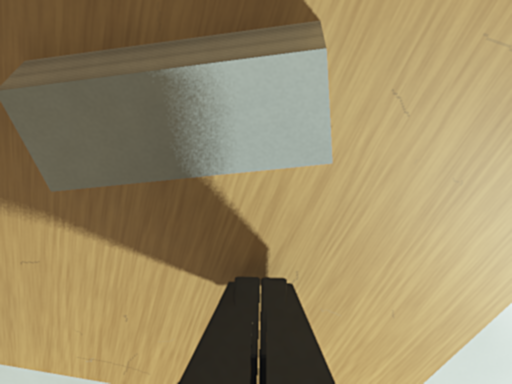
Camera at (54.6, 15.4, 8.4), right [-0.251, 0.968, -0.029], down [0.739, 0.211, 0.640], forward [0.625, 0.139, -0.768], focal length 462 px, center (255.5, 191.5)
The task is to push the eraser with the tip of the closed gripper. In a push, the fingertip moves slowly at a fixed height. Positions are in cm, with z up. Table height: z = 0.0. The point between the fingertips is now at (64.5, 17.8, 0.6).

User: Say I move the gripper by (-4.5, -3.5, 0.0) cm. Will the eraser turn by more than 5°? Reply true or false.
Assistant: true
